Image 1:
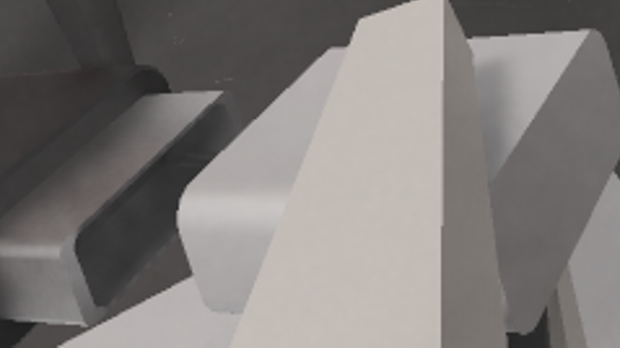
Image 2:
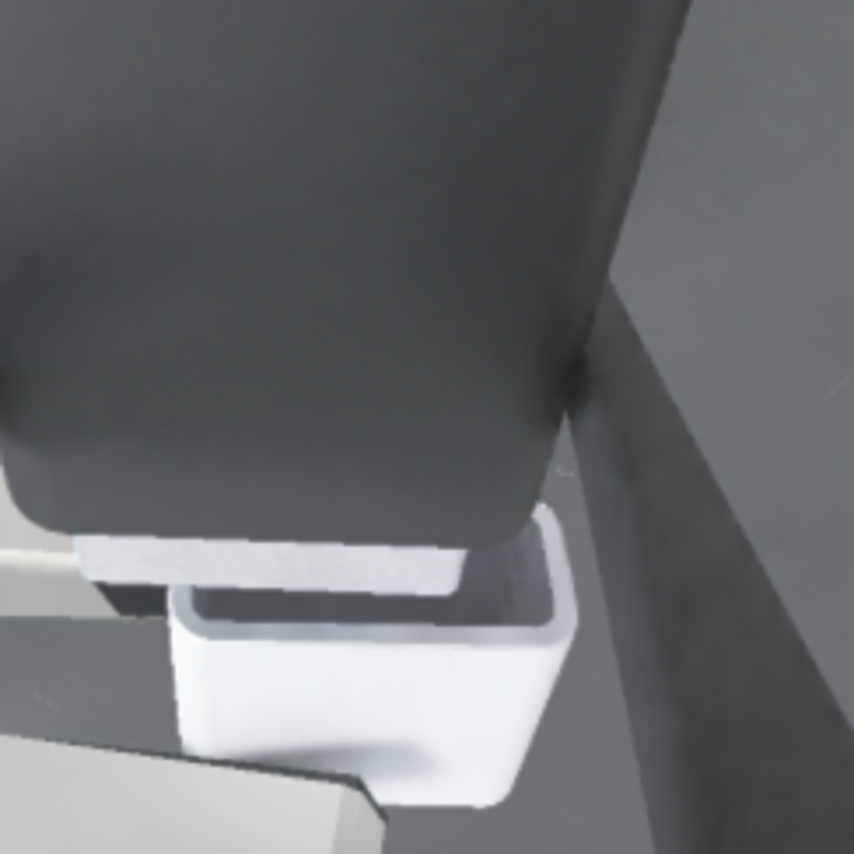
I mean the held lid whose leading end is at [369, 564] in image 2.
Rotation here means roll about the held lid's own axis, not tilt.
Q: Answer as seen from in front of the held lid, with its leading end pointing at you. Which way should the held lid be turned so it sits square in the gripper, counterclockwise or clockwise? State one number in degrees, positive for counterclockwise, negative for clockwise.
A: -13

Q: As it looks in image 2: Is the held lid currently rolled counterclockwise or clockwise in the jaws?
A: counterclockwise
